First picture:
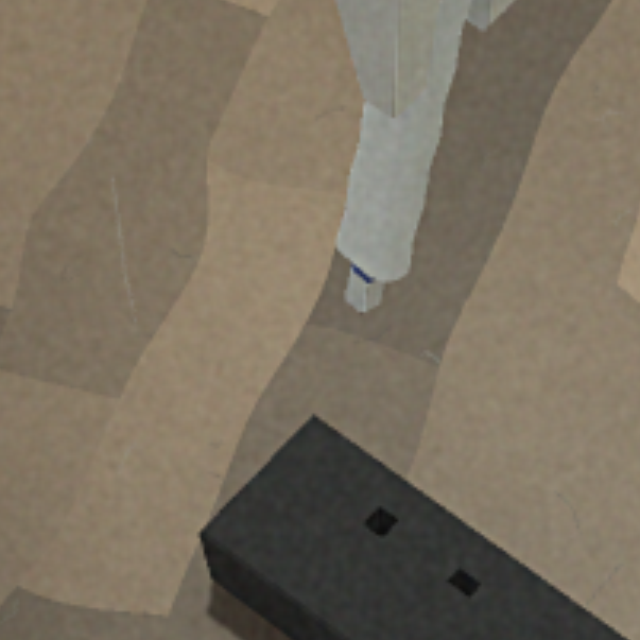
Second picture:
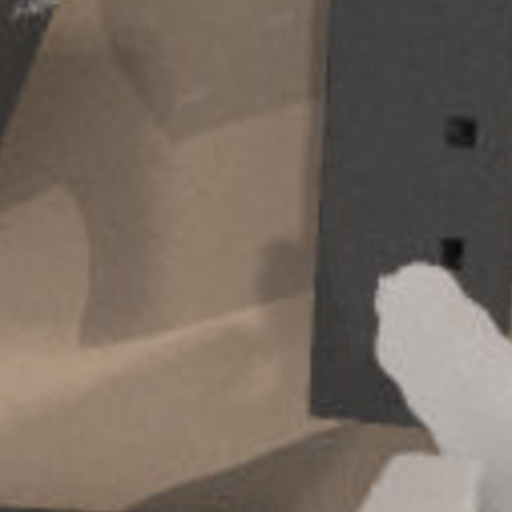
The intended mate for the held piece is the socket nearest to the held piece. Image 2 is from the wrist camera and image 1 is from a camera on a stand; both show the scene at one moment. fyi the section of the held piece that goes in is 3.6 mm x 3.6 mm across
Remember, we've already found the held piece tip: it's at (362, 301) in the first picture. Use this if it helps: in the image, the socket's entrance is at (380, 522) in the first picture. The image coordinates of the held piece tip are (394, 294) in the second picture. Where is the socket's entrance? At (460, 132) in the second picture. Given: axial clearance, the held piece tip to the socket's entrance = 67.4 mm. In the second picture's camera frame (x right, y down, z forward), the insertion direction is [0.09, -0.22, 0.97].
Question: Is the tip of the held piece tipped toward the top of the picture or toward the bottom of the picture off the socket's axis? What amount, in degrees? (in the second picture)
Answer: 2 deg up

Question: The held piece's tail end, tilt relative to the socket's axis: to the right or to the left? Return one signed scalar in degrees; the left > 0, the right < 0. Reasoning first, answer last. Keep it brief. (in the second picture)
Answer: Tip at (394, 294)
30 mm back along its center line: (483, 403)
If it were straight, that would be at (345, 398)
The difference has a component of 135.1 px to the right
At about 12.55 px/mm, that's 135.1 / 12.55 = 10.8 mm
Its tail end leans asin(10.8 / 30) = 21° that way, so its tip points to the left
So: -21

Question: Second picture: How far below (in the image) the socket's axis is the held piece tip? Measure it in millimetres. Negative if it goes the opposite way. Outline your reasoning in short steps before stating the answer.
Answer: Tip at (394, 294), socket at (460, 132)
Gap along the axis ≈ 67.4 mm
Pushed straight in, it lands at (460, 157)
Its miss has a component of 24.6 px toward the bottom of the picture
Scale that way ≈ 7.32 px/mm
Offset = 24.6 / 7.32 = 3.4 mm
So: 3.4

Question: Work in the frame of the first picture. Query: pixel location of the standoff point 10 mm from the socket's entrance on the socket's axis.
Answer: (375, 491)

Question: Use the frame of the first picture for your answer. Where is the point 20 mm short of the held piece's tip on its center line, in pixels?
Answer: (387, 189)

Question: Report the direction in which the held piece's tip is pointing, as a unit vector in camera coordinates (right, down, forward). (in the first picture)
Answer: [-0.22, 0.69, 0.69]

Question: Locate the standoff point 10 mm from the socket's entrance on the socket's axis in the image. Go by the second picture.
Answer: (453, 146)

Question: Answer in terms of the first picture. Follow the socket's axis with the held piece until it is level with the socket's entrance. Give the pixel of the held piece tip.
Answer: (397, 533)

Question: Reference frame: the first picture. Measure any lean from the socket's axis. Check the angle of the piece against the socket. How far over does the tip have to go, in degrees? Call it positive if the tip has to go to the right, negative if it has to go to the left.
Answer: +16°

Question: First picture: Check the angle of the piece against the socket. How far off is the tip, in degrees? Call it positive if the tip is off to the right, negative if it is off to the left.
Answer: -16°
